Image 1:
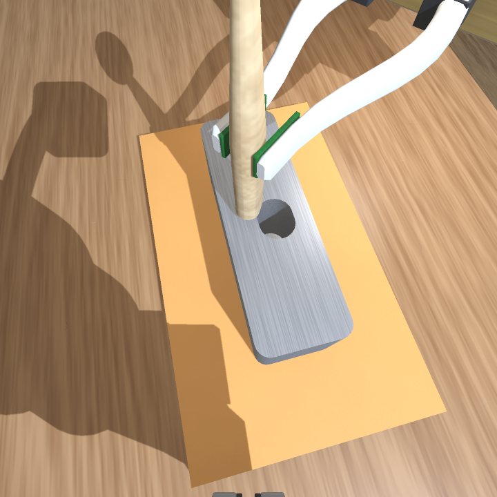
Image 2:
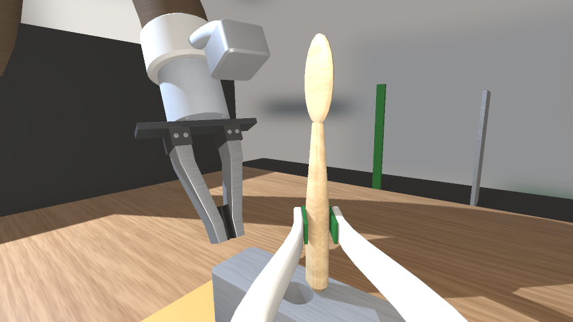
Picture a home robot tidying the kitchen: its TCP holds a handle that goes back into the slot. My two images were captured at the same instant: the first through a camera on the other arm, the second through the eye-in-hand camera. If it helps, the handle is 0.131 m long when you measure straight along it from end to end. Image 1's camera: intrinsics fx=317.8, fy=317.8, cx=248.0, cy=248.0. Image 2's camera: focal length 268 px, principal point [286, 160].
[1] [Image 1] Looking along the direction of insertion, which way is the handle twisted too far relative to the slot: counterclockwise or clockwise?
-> clockwise
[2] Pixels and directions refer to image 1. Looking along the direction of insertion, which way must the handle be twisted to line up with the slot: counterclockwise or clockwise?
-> counterclockwise
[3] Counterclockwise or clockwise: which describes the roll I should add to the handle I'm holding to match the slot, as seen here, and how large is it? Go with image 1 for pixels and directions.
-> Counterclockwise, 31°.
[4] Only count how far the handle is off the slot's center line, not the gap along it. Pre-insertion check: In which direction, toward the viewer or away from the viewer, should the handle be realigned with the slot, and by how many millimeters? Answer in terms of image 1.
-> Toward the viewer, 4 mm
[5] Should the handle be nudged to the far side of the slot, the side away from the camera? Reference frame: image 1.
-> No
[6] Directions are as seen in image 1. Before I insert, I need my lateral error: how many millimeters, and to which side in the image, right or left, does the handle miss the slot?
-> 12 mm, left
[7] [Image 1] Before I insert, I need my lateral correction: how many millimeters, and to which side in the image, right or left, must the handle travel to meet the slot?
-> 12 mm, right
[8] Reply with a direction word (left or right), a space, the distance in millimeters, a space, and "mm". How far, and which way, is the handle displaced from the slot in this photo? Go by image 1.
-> left 12 mm
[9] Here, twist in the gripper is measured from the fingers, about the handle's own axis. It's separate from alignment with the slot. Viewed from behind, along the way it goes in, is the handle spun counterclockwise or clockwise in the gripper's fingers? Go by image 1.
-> counterclockwise
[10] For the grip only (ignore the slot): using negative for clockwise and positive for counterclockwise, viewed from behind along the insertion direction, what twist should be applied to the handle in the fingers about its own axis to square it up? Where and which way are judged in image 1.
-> -22°
